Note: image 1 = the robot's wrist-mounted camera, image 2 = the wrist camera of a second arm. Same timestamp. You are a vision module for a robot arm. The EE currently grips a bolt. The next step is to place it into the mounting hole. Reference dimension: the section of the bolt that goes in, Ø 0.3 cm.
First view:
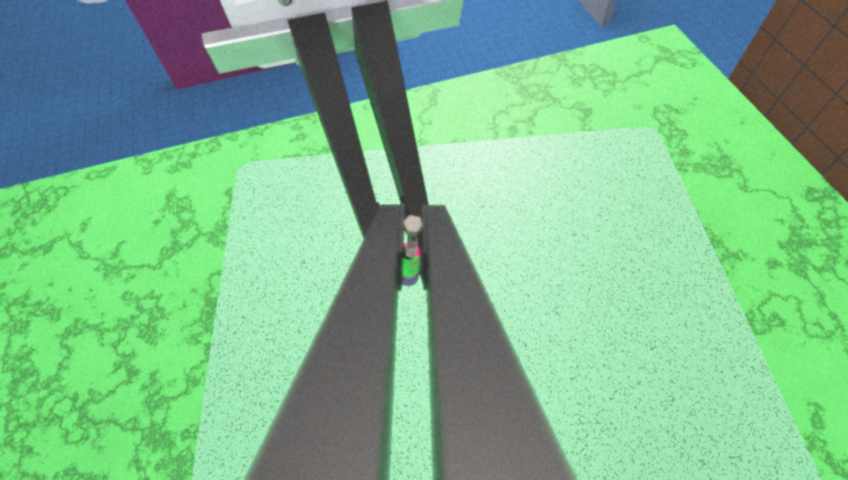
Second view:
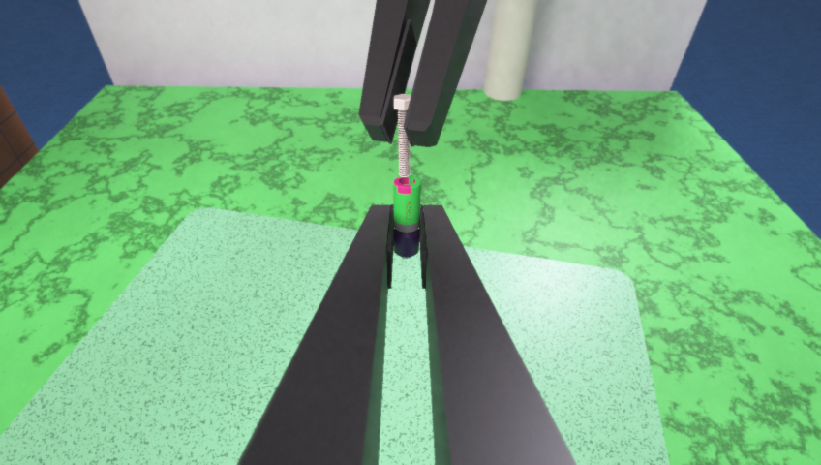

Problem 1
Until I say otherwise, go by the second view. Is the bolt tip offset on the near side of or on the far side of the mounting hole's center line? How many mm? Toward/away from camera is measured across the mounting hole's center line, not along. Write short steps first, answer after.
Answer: The second view: tip at (404, 175), mounting hole at (407, 180)
The first view: tip at (411, 252), mounting hole at (408, 253)
Let g be the gap along the axis, d the offset away from the second view's camera, and s the offset to the right in the second view
s ≈ -0.8 mm
In the second view it looks 1.5 mm out along the axis: 0.89 g + 0.45 d = 1.5
In the first view it looks 0.0 mm out along the axis: 0.37 g - 0.9 d - 0.24 s = 0.0
Solving: g = 1.3 mm, d = 0.8 mm
=> Far side, 0.8 mm

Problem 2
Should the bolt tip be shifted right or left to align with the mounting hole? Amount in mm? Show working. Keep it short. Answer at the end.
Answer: Tip at (404, 175), mounting hole at (407, 180)
Gap along the axis ≈ 1.3 mm
Pushed straight in, it lands at (404, 179)
Its miss has a component of 2.9 px left
Scale that way ≈ 3.78 px/mm
Offset = 2.9 / 3.78 = 0.8 mm
=> Right, 0.8 mm

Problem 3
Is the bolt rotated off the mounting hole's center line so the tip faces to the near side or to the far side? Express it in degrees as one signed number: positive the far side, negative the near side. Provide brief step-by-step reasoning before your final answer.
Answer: Tip at (404, 175)
20 mm back along its center line: (403, 99)
If it were straight, that would be at (405, 100)
The difference has a component of 0.2 px to the far side
At about 1.29 px/mm, that's 0.2 / 1.29 = 0.2 mm
Its tail end leans asin(0.2 / 20) = 1° that way, so its tip points to the near side
=> -1
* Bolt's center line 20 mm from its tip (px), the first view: (413, 225)
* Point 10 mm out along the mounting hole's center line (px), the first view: (407, 240)
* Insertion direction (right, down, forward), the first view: [-0.02, 0.39, 0.92]
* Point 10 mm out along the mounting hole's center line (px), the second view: (407, 145)
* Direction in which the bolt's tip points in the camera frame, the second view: [0.01, 0.84, 0.54]
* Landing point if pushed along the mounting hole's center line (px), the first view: (411, 254)
